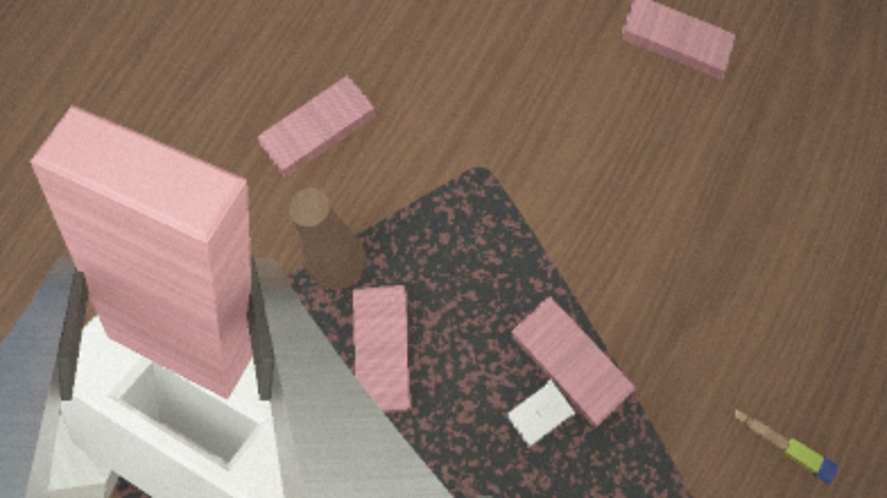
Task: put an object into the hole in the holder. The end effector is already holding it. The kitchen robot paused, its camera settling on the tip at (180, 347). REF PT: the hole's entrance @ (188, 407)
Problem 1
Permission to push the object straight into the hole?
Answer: Not yet. Tilt the object's tail end 3° to the right and 13° further from the camera, pivoting on its tip. Twist it 5° clockwise, as seen from its tail end. Then slide it straight in.
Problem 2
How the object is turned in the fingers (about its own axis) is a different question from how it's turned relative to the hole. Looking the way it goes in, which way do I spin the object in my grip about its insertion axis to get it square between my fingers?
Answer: Counterclockwise
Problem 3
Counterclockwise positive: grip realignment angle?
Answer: +30°
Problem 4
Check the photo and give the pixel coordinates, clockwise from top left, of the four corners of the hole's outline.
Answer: (152, 356), (259, 419), (226, 461), (118, 394)
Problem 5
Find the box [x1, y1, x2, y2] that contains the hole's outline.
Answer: [118, 356, 259, 461]
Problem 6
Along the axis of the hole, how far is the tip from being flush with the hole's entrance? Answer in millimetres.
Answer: 22.2 mm
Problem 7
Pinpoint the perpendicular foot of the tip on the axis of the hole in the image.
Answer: (182, 348)
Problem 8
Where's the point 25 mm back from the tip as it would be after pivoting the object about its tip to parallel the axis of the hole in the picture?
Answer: (171, 264)
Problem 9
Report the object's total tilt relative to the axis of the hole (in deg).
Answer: 14
